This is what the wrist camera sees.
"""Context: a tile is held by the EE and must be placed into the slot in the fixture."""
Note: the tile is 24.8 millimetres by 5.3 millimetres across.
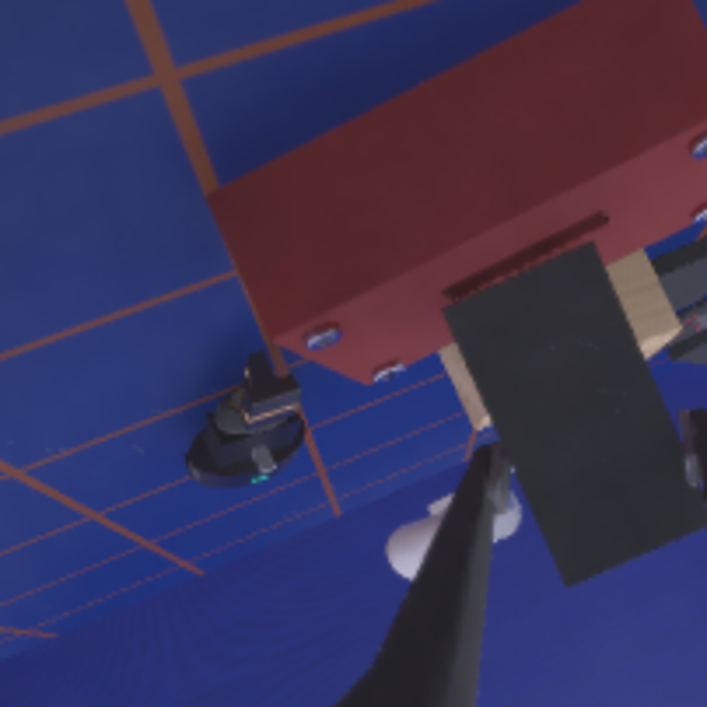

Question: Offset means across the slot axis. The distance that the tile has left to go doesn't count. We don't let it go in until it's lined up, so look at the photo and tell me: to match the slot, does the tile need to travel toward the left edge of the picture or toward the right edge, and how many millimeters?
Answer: Toward the right edge, 3 mm
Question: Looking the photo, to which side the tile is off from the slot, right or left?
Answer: Left
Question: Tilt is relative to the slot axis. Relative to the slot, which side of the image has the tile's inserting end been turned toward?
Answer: Right
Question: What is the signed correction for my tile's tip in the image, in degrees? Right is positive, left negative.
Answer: -1.7°
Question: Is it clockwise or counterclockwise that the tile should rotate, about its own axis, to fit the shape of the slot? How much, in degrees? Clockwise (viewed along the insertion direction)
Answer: 1.7° counterclockwise
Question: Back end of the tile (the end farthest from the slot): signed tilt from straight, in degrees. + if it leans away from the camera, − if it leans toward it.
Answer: 7.0°
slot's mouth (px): (527, 256)
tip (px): (518, 276)
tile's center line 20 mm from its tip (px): (572, 399)
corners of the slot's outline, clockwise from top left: (443, 290), (604, 209), (608, 223), (454, 301)
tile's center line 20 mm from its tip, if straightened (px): (575, 395)
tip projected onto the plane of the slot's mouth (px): (512, 264)
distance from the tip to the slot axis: 3 mm
